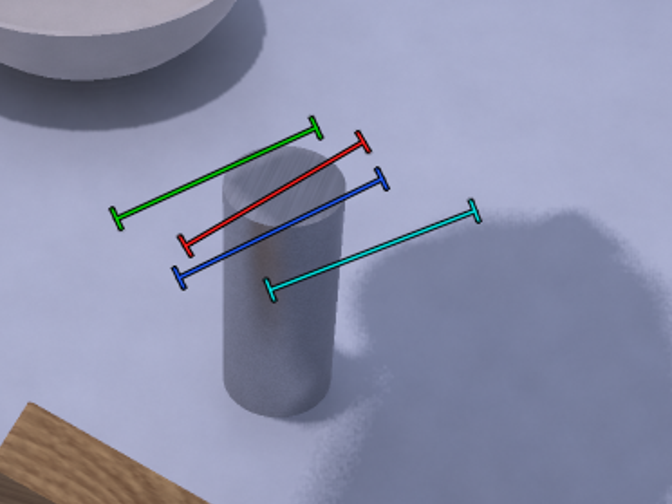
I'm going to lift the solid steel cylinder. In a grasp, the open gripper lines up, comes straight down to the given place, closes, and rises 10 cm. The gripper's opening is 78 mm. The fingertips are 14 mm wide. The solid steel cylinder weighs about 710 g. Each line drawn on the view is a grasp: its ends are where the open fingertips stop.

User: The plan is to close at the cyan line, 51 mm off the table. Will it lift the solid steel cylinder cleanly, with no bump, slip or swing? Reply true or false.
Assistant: false
